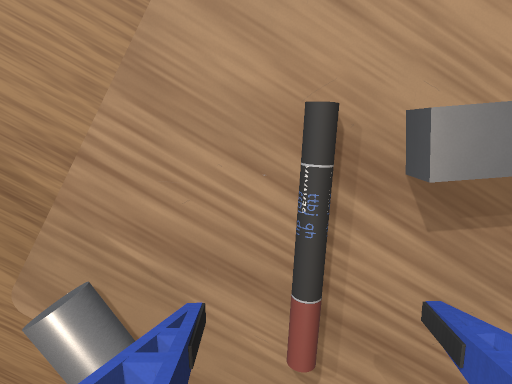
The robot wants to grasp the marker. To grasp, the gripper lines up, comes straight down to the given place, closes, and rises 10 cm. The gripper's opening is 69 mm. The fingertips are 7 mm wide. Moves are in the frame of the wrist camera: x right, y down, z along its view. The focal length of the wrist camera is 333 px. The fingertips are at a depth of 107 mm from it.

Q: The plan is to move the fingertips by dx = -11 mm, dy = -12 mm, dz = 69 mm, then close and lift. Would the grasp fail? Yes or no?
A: No

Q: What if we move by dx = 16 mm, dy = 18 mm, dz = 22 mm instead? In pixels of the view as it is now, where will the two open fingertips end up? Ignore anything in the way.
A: (254, 337) and (434, 336)

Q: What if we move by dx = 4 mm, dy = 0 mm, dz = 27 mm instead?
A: (226, 288) and (399, 287)

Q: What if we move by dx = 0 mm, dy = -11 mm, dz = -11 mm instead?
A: (200, 289) and (439, 287)

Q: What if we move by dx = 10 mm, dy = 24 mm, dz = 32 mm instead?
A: (240, 341) and (406, 340)

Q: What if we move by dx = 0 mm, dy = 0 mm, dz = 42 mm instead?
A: (220, 278) and (374, 276)

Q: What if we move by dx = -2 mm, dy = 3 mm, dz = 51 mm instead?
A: (217, 279) and (363, 277)

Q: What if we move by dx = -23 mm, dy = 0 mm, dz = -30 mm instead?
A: (87, 358) and (384, 356)
